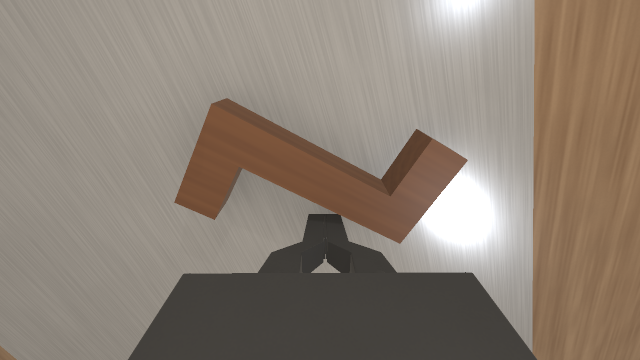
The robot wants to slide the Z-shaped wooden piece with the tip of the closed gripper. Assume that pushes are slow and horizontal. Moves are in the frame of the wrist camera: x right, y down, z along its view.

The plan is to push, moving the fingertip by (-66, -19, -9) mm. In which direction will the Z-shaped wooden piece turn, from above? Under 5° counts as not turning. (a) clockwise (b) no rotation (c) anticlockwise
a
